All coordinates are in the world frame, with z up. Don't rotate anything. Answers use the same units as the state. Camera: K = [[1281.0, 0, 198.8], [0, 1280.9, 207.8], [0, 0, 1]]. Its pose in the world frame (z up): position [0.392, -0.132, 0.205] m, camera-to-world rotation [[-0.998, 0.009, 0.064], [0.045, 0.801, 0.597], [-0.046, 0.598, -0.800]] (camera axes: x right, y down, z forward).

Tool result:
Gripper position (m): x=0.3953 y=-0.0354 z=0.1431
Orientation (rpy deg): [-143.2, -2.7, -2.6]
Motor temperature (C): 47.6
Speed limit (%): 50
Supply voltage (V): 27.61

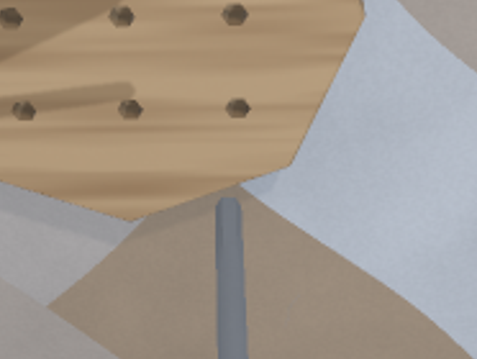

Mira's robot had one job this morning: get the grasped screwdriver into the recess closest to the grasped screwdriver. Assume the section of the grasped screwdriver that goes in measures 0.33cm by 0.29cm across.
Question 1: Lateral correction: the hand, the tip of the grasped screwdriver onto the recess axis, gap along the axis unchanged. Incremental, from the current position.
x=-0.0003 y=0.0053 z=0.0000
